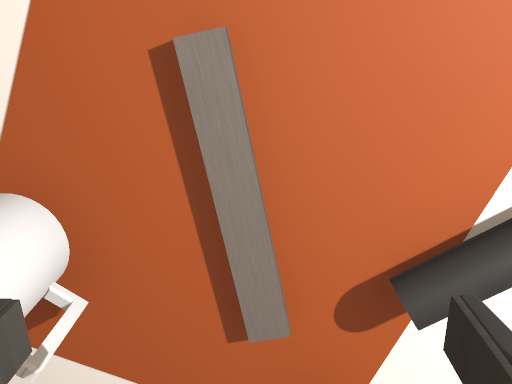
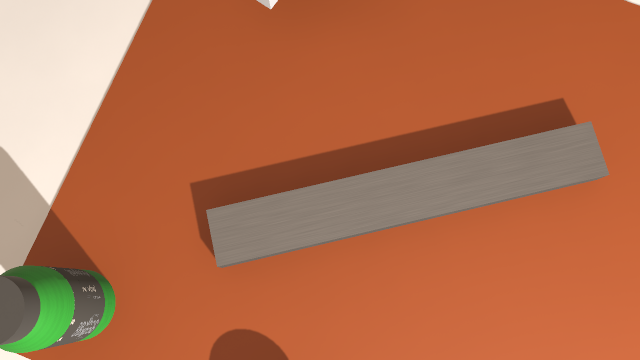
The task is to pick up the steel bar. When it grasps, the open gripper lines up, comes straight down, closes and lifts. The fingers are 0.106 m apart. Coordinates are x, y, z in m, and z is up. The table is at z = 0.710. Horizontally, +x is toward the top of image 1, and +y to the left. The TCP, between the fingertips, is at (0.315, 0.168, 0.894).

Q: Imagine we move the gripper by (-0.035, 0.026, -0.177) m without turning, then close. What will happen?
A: It's held firmly, and lifts cleanly.
